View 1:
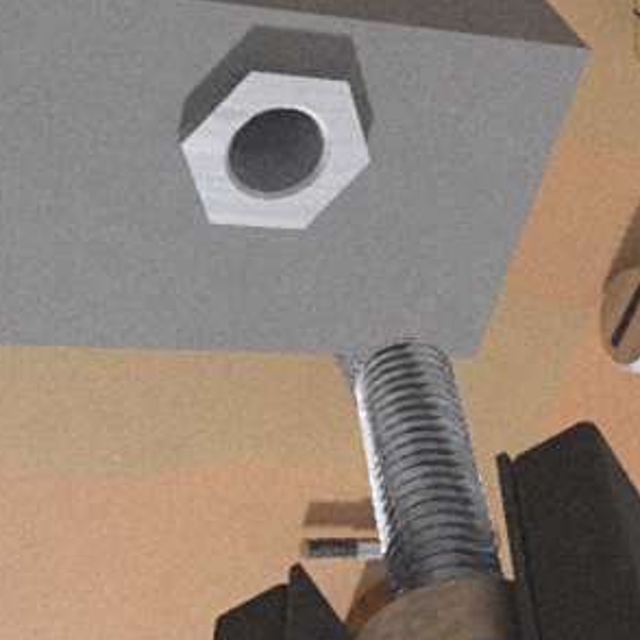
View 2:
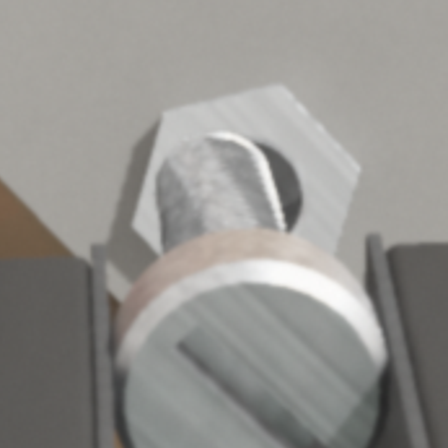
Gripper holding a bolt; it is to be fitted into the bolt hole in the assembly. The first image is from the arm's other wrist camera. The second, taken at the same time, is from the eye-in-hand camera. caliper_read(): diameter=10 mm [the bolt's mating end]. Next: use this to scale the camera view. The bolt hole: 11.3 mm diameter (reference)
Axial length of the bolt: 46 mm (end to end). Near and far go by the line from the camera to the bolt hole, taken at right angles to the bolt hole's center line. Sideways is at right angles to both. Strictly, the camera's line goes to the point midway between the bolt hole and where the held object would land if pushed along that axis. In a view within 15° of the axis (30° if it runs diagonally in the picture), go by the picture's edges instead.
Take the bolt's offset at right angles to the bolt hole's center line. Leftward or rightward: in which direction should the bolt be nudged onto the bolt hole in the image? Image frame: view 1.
Leftward
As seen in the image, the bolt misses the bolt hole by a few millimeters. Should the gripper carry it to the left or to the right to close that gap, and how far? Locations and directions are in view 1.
To the left, 1 mm
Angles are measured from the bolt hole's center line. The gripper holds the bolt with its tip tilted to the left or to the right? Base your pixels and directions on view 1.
The tip is tilted to the right.
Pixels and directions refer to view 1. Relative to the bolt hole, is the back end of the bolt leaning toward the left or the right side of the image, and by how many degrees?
Toward the left side, 10 degrees
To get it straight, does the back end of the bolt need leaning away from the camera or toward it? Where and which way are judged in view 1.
Away from the camera
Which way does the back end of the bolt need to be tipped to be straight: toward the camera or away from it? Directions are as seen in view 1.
The back end needs to be tipped away from the camera.
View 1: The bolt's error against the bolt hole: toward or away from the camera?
Away
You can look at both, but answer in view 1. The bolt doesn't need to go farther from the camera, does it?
No, it doesn't.
